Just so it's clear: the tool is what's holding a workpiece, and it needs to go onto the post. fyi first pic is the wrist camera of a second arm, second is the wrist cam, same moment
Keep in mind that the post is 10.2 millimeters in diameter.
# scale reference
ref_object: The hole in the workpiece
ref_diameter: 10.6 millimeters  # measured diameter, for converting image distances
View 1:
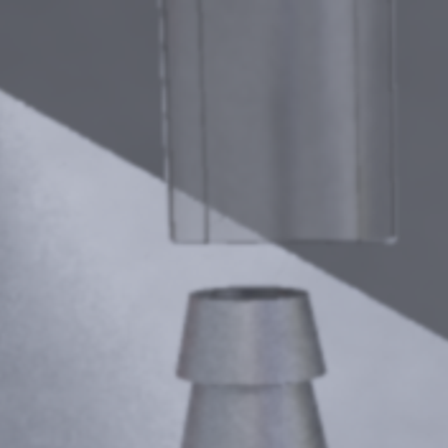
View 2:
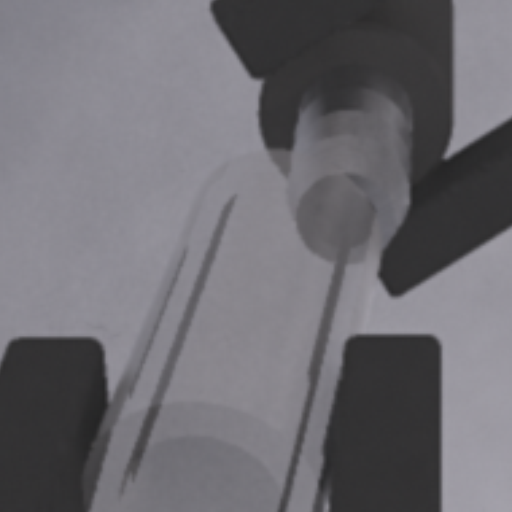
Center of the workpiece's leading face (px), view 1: (283, 243)
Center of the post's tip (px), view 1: (248, 293)
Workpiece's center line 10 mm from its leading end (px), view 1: (279, 92)
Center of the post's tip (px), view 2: (345, 219)
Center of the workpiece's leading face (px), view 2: (283, 238)
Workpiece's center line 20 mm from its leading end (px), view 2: (244, 366)
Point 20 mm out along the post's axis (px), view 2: (333, 331)
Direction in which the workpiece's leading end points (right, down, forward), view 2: [0.08, -0.53, 0.84]
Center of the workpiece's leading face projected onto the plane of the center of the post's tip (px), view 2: (286, 224)
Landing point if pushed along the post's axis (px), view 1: (284, 285)

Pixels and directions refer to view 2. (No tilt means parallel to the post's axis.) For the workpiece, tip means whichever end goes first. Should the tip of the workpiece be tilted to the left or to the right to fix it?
The tip should be tilted to the left.

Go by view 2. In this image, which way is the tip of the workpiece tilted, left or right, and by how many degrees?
Right, 4 degrees

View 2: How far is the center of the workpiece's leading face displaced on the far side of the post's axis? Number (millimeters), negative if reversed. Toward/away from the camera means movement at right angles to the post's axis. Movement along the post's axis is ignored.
1.1

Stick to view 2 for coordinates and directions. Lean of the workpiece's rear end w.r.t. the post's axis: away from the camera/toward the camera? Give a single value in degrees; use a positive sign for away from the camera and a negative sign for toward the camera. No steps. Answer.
3

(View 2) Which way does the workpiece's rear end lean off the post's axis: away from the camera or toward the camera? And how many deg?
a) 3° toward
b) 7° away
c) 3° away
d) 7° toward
c

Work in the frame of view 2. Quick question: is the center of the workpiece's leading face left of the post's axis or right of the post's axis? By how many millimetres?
4.6 mm left

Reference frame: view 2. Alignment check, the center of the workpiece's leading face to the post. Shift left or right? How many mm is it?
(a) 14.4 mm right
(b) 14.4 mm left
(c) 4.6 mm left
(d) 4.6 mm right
d

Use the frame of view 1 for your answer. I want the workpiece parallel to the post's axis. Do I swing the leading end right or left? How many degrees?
0°

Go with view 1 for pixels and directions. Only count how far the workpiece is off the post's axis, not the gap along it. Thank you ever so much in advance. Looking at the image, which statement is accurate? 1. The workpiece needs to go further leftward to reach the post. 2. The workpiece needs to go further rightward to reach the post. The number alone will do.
1

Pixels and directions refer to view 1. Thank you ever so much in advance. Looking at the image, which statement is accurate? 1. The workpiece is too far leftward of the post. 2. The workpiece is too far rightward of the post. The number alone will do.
2
